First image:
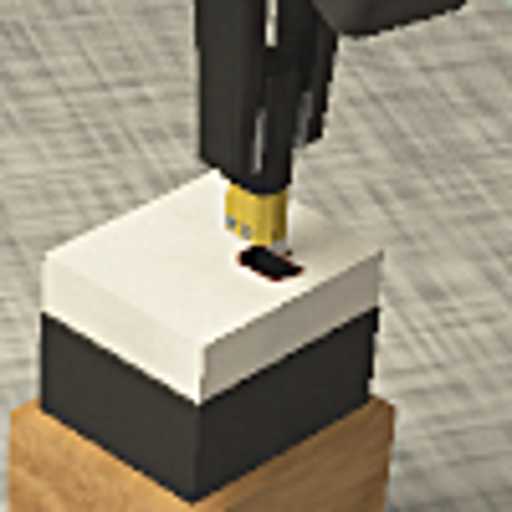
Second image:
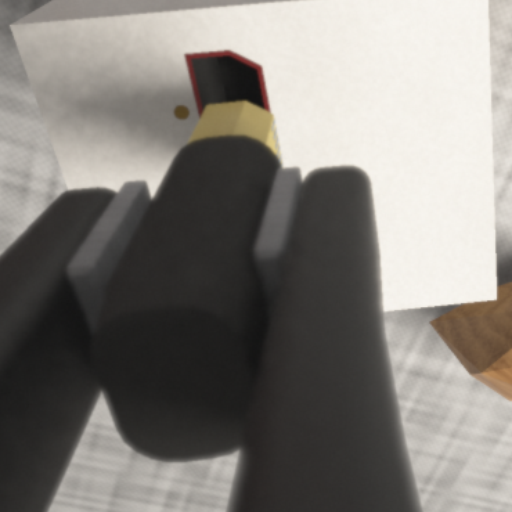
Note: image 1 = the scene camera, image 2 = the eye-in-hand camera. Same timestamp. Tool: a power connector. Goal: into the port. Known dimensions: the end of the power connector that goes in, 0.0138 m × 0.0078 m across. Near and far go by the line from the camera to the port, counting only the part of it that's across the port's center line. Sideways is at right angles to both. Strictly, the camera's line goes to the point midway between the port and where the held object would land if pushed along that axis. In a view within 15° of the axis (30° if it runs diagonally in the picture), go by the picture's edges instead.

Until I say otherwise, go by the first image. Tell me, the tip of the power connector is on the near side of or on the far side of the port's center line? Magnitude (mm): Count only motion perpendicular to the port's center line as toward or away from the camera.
0.0 mm
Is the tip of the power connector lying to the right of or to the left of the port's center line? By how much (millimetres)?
4.3 mm left
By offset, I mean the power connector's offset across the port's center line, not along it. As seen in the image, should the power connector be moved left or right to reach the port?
Right
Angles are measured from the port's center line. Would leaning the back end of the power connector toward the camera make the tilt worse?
Yes
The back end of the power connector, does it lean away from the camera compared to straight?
No
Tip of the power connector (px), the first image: [251, 231]
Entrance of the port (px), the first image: [267, 264]
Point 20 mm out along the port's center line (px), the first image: [274, 188]
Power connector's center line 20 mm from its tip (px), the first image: [257, 155]
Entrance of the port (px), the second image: [233, 107]
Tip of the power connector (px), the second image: [250, 152]
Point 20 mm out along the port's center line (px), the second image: [204, 171]
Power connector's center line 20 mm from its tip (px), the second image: [227, 227]
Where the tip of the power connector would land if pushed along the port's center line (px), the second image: [258, 127]
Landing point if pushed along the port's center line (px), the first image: [248, 262]
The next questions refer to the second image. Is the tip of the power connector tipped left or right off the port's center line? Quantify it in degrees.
1 deg left
